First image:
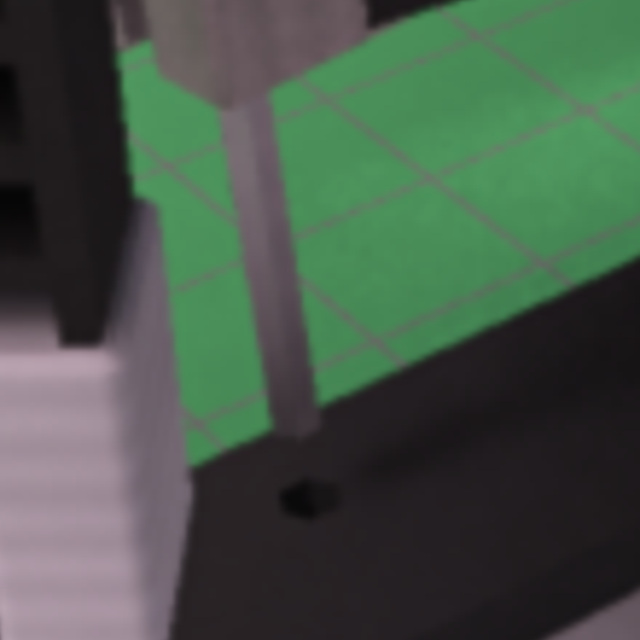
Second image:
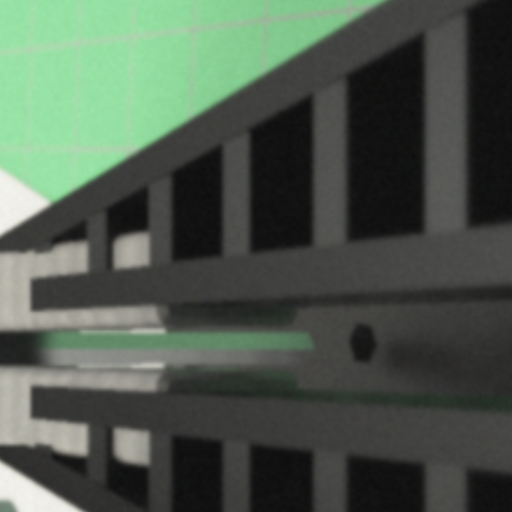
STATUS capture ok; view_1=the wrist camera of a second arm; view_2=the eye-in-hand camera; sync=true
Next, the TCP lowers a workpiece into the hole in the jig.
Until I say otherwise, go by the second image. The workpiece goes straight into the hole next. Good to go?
No. Twist the workpiece 7 deg clockwise, as seen from its back end. Then guide it straight in.
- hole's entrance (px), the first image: (310, 499)
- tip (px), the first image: (296, 424)
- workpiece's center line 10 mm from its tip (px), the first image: (271, 274)
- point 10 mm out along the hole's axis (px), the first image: (289, 357)
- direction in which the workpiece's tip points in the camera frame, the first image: [0.06, 0.74, 0.66]
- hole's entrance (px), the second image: (362, 343)
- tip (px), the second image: (304, 348)
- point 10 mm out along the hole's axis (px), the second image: (266, 345)
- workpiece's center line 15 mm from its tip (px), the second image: (154, 348)
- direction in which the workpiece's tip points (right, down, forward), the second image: [0.94, 0.00, 0.35]
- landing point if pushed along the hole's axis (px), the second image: (359, 346)
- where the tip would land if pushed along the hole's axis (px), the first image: (308, 505)
